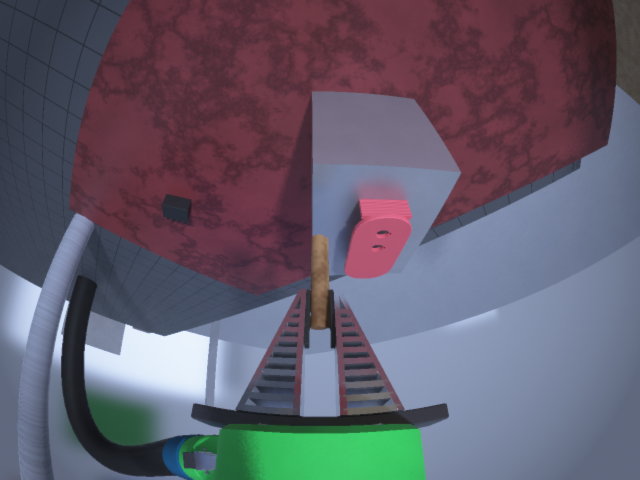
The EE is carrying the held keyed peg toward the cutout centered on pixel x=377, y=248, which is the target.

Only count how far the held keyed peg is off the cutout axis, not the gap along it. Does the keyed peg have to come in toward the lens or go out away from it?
out
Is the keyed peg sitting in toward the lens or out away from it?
in
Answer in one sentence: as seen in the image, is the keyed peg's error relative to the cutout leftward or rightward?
Its error is leftward.
